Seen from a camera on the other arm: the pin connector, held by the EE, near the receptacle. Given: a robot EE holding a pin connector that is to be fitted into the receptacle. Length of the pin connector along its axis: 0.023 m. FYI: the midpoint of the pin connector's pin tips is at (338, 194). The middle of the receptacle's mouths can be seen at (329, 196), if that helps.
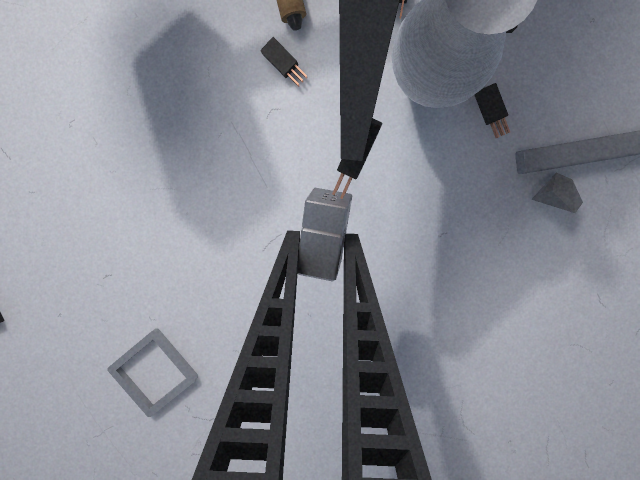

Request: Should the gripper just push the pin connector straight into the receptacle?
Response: No. Tilt the pin connector's rear end 14° left and 2° away from the camera, pivoting on its leading end. Turn it 3° counterclockwise, as seen from its rear end. Move the pin connector 2.4 mm left and 0.5 mm away from the camera. Then guide it straight in.

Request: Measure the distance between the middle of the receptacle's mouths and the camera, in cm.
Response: 13.0 cm

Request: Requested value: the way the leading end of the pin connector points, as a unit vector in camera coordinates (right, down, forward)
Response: [-0.37, 0.83, 0.41]

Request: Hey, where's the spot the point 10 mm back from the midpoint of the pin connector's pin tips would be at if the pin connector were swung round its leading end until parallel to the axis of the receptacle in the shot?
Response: (344, 160)

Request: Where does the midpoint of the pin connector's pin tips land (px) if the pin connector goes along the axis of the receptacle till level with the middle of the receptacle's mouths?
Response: (338, 198)
